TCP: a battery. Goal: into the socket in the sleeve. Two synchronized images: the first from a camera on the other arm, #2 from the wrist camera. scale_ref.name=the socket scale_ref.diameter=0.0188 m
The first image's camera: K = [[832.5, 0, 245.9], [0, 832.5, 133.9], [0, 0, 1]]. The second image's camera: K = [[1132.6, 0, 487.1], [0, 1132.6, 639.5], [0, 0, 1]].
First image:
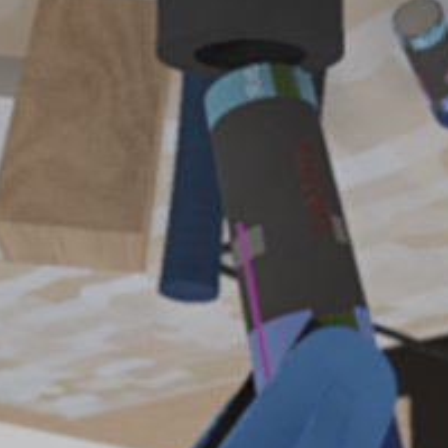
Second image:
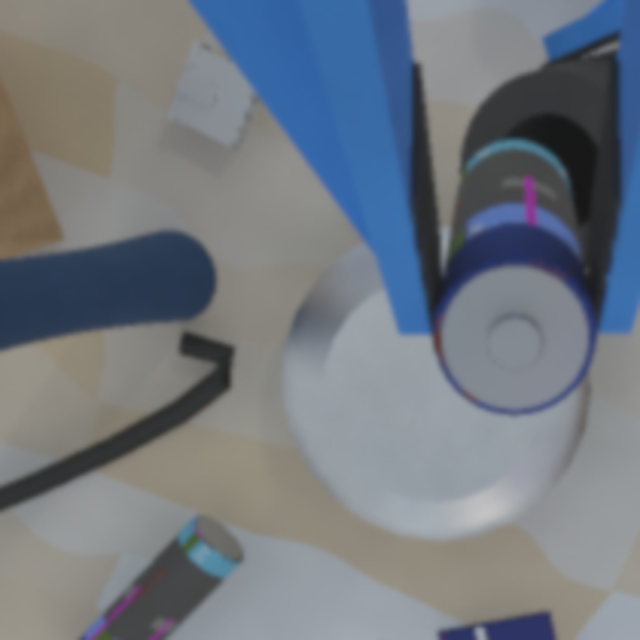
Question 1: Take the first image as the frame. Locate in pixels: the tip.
(257, 92)

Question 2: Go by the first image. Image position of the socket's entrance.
(250, 56)

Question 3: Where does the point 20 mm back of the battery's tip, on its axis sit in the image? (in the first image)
(280, 198)

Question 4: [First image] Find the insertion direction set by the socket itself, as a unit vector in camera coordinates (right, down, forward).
[0.00, -0.98, 0.19]

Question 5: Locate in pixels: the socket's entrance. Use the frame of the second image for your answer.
(548, 177)

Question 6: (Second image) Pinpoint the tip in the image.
(513, 201)

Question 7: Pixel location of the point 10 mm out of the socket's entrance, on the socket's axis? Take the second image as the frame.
(527, 187)

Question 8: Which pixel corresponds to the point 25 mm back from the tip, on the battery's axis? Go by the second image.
(513, 243)

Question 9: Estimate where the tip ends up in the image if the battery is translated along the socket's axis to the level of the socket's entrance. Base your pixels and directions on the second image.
(523, 195)

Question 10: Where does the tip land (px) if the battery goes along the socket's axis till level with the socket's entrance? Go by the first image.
(257, 64)

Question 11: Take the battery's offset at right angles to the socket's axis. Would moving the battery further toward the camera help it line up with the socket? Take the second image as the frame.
Yes

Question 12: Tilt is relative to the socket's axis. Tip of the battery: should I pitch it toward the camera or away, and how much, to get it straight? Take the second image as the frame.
Toward, 17°

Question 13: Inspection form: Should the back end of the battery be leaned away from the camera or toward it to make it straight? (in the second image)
The back end should be leaned 17° away from the camera.

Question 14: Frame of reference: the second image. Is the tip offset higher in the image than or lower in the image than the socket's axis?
Lower

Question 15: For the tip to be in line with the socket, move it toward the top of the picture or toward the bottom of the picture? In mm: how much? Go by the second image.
0.8 mm up

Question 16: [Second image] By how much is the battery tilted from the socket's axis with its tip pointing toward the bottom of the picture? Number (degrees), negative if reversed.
-12

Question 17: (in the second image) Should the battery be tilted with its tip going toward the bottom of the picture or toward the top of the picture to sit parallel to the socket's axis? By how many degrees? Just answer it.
12° down

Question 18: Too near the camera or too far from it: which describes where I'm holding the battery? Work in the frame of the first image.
Too far from it.
